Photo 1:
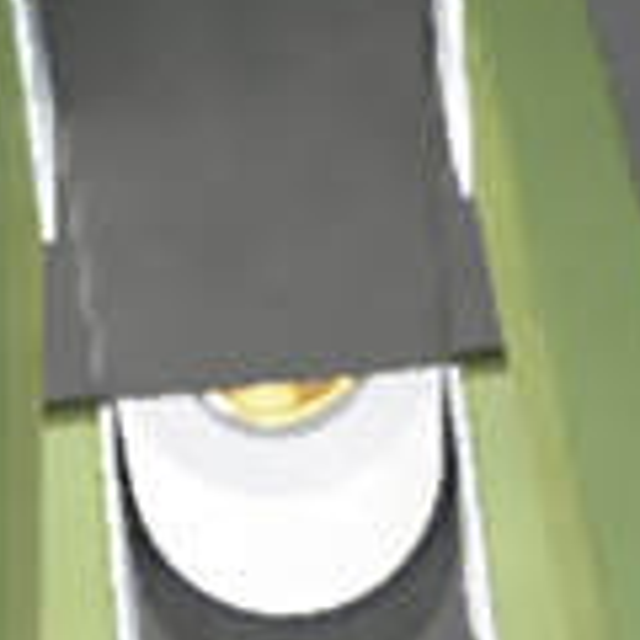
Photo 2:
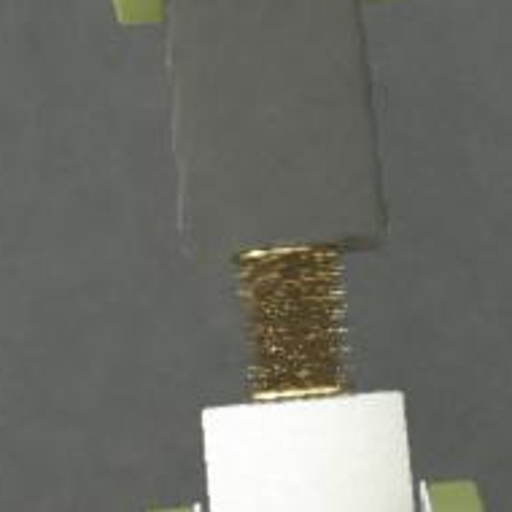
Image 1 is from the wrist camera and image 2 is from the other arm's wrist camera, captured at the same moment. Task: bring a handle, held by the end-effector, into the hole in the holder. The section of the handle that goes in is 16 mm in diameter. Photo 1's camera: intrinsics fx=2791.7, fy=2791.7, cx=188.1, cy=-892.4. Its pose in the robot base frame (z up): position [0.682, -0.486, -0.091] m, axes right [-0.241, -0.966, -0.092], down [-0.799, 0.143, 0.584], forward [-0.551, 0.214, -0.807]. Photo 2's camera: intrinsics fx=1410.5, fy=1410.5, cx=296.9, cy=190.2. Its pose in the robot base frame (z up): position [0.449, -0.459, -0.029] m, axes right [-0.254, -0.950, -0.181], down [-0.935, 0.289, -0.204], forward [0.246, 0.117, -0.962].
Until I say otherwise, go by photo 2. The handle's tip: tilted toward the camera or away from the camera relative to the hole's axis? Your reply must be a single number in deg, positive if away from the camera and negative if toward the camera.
0
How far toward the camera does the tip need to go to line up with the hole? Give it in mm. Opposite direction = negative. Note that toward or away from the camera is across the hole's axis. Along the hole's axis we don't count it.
0.1
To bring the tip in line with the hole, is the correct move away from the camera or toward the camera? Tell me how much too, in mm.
toward, 0.1 mm
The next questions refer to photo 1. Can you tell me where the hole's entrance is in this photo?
(275, 337)
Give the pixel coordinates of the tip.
(272, 334)
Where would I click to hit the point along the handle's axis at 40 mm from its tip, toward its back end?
(246, 82)
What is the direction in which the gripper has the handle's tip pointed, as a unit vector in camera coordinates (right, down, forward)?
[0.07, 0.75, 0.65]
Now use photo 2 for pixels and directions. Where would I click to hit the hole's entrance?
(302, 400)
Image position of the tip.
(300, 396)
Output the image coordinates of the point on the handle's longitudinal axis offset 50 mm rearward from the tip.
(267, 41)
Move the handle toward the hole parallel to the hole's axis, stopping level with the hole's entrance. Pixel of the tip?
(301, 400)
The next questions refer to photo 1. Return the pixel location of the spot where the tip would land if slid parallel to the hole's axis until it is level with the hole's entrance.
(273, 336)
